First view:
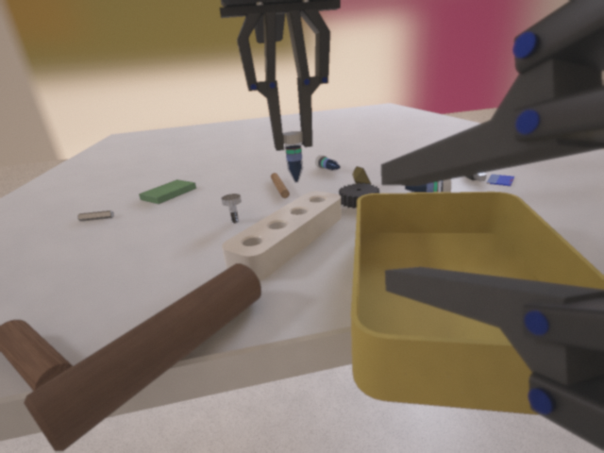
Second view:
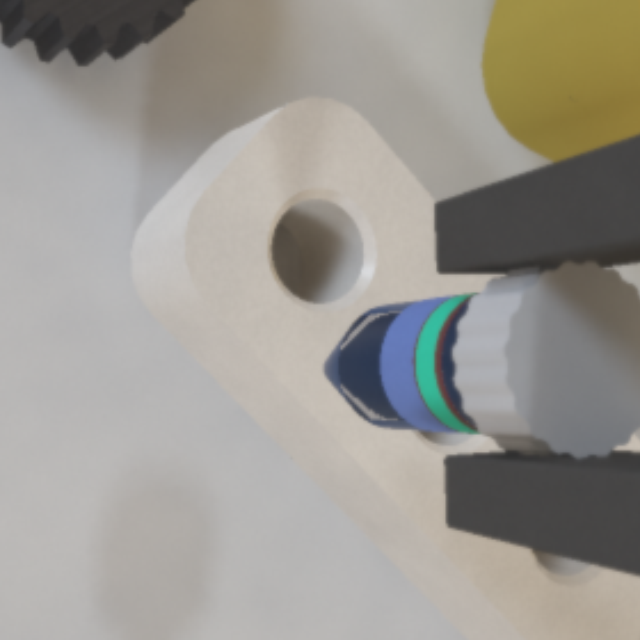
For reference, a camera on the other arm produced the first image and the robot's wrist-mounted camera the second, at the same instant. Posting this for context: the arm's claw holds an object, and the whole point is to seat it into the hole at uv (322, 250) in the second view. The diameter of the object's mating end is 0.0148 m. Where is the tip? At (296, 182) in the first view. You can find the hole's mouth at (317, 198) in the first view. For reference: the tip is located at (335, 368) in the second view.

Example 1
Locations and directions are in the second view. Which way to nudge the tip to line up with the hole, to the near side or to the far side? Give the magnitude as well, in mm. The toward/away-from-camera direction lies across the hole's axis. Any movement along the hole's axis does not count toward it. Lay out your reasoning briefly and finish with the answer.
The second view: tip at (335, 368), hole at (322, 250)
The first view: tip at (296, 182), hole at (317, 198)
Let g be the gap along the axis, d the offset away from the second view's camera, and s the offset downward in the second view
s ≈ 16.2 mm
In the second view it looks -1.6 mm out along the axis: 0.5 g + 0.86 d - 0.08 s = -1.6
In the first view it looks 16.8 mm out along the axis: 0.93 g - 0.34 d - 0.11 s = 16.8
Solving: g = 16.4 mm, d = -9.9 mm
Answer: 9.9 mm to the far side

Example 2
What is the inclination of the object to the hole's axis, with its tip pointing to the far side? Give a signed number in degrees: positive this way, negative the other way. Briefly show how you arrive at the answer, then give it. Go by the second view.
Tip at (335, 368)
30 mm back along its center line: (480, 363)
If it were straight, that would be at (480, 363)
The difference has a component of 0.0 px to the far side
At about 7.89 px/mm, that's 0.0 / 7.89 = 0.0 mm
Its back end leans asin(0.0 / 30) = 0° that way
Answer: 0

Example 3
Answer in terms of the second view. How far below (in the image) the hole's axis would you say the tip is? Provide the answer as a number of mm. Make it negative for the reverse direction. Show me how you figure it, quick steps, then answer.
Tip at (335, 368), hole at (322, 250)
Gap along the axis ≈ 16.4 mm
Pushed straight in, it lands at (277, 370)
Its miss has a component of 113.3 px toward the bottom of the picture
Scale that way ≈ 6.99 px/mm
Offset = 113.3 / 6.99 = 16.2 mm
Answer: 16.2

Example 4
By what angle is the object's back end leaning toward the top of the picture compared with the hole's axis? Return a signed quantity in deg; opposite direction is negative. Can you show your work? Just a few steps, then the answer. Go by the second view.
Tip at (335, 368)
30 mm back along its center line: (480, 363)
If it were straight, that would be at (480, 363)
The difference has a component of 0.0 px toward the bottom of the picture
At about 9.5 px/mm, that's 0.0 / 9.5 = 0.0 mm
Its back end leans asin(0.0 / 30) = 0° that way
Answer: 0
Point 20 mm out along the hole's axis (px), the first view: (316, 178)
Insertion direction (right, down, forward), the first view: [0.08, 0.90, 0.43]
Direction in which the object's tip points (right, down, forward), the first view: [0.08, 0.90, 0.43]
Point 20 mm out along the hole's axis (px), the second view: (400, 232)
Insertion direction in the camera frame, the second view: [-0.37, 0.02, 0.93]
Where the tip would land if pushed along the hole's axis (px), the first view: (298, 198)

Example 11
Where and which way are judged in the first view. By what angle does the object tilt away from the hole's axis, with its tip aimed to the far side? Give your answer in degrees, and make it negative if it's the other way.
0
